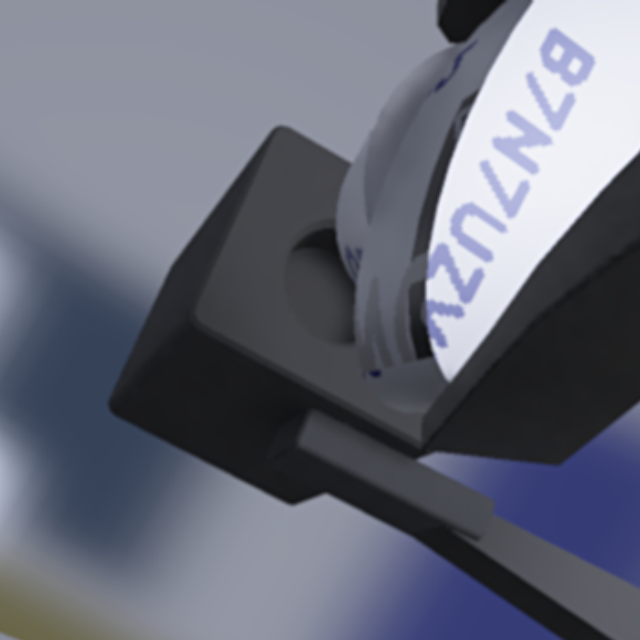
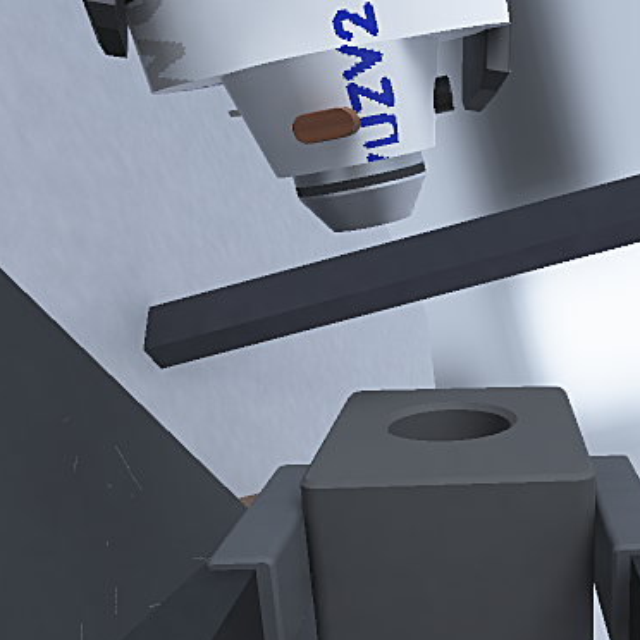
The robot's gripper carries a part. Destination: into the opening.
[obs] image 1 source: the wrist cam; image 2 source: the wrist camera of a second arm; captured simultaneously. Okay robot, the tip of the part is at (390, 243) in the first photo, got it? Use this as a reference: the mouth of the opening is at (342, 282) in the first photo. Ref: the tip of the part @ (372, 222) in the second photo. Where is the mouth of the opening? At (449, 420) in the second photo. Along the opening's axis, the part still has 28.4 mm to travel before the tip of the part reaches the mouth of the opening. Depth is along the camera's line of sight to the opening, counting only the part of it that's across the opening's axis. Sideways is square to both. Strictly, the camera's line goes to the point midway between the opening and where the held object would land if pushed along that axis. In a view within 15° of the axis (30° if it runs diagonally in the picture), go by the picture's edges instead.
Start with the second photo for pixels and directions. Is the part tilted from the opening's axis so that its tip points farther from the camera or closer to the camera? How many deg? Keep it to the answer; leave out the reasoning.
farther, 3°
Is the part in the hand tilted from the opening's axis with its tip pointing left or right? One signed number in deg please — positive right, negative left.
10
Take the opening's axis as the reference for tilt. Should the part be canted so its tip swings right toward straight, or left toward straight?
Left
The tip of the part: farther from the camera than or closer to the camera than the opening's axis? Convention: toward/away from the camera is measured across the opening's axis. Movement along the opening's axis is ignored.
farther
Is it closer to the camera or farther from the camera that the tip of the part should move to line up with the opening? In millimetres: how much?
closer, 6 mm
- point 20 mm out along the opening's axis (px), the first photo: (413, 225)
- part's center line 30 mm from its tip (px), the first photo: (555, 163)
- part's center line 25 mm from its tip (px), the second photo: (323, 30)
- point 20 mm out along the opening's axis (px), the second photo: (443, 285)
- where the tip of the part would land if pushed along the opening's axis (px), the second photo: (386, 413)
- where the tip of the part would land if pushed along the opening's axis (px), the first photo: (292, 323)
